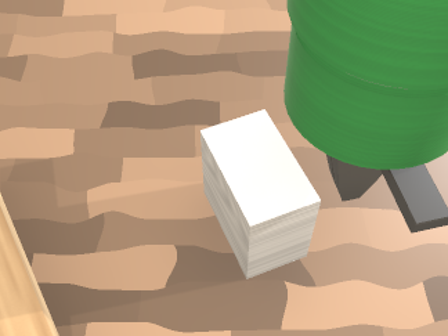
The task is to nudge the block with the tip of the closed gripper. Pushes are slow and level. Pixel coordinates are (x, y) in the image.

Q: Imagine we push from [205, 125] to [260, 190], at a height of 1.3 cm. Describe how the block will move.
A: It slides, and turns clockwise by about 10° (seen from above).
